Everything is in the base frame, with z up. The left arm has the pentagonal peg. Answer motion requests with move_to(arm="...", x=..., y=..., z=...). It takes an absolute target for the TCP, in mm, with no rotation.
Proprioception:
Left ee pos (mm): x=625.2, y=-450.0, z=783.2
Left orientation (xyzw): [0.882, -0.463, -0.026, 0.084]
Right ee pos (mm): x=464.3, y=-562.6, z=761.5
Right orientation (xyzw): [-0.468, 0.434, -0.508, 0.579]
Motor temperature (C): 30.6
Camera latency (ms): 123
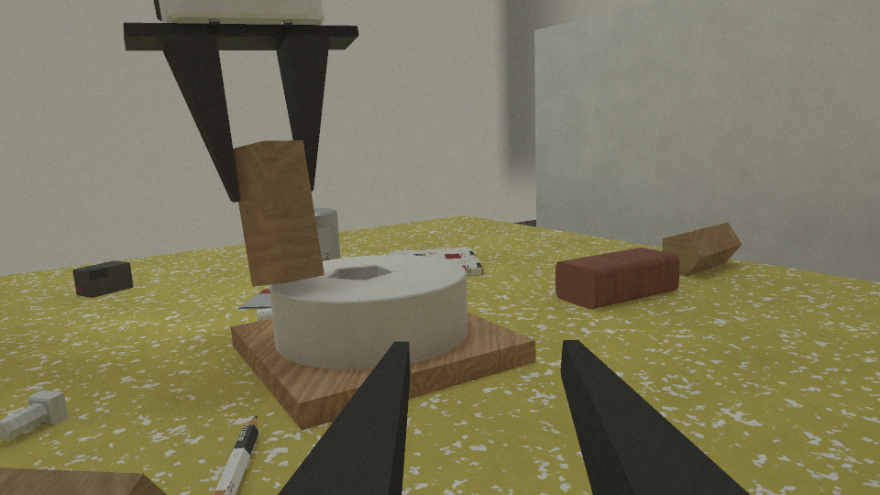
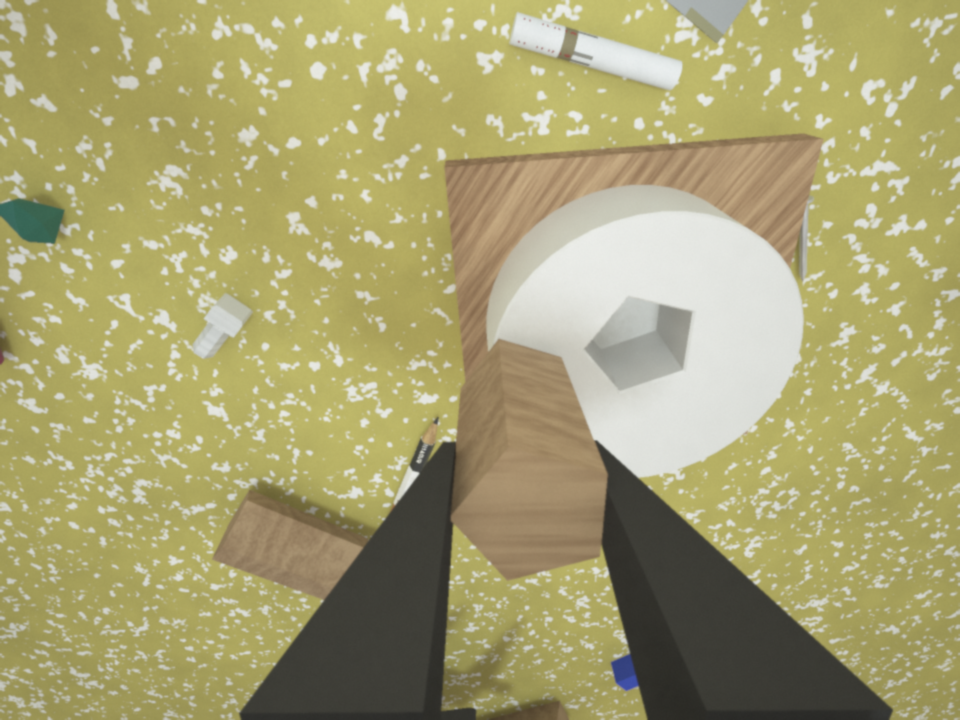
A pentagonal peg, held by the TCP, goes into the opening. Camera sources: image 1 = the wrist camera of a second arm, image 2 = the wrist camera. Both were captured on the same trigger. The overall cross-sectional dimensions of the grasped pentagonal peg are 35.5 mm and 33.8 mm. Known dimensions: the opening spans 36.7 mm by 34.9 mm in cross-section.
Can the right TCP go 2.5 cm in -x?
move_to(arm="right", x=439.3, y=-562.6, z=761.5)
